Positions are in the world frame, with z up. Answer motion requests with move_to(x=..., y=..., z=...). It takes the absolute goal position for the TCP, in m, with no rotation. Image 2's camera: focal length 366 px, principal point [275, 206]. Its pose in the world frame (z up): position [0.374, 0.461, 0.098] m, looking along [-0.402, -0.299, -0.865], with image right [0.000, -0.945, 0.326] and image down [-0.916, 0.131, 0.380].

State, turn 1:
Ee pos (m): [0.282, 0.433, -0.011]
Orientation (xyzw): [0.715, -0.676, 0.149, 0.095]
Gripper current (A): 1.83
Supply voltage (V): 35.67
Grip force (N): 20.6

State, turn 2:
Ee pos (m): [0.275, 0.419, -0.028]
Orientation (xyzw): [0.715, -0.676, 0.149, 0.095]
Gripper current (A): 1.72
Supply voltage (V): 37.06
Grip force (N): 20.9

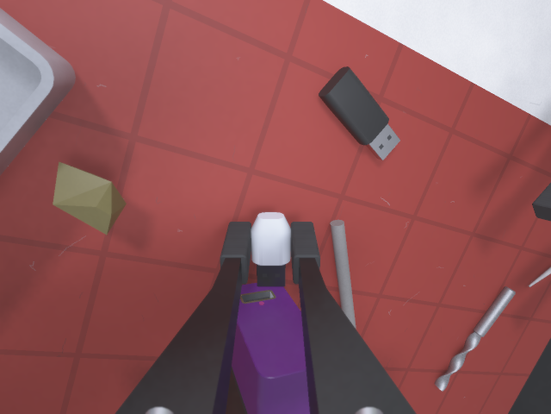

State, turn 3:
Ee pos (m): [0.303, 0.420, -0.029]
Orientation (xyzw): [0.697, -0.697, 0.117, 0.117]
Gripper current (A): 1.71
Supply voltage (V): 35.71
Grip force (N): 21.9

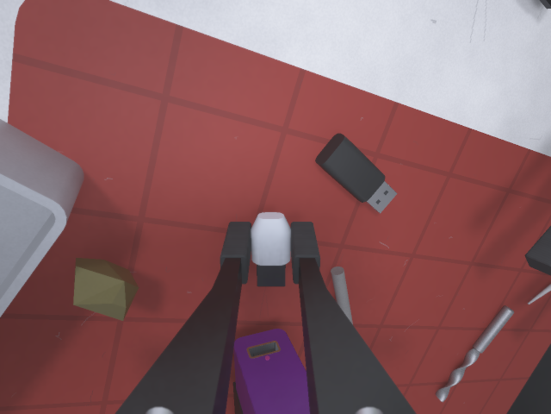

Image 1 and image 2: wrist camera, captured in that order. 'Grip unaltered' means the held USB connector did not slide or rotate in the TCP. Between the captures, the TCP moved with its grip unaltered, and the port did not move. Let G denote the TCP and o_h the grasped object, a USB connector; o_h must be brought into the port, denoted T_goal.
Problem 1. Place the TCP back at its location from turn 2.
move_to(x=0.275, y=0.419, z=-0.028)

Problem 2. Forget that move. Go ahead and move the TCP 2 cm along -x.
move_to(x=0.283, y=0.420, z=-0.029)

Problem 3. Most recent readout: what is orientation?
[0.697, -0.697, 0.117, 0.117]
